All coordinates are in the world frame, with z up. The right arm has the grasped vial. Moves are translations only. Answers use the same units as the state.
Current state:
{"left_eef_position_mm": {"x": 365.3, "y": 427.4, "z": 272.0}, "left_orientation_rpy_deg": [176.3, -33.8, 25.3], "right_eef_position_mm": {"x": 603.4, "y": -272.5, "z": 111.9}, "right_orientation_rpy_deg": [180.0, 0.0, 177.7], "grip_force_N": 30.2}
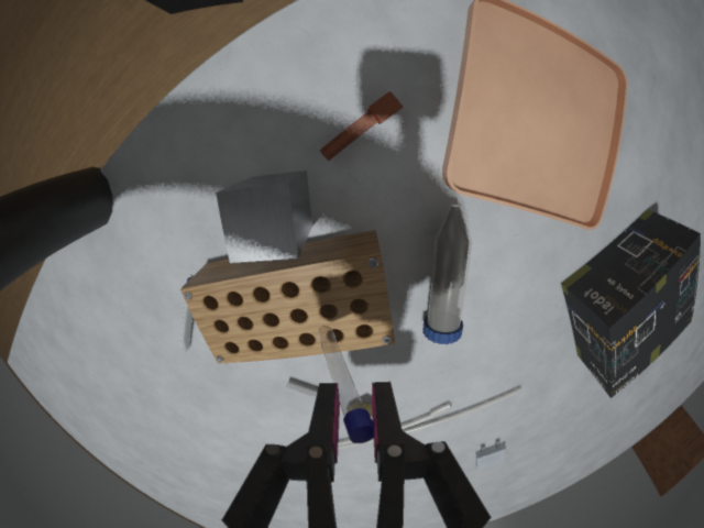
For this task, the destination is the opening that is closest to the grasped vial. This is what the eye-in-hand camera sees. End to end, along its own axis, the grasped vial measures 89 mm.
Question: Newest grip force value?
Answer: 30.2 N
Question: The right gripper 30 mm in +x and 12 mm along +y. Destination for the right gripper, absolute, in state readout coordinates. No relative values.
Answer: {"x": 633.4, "y": -260.5, "z": 111.9}
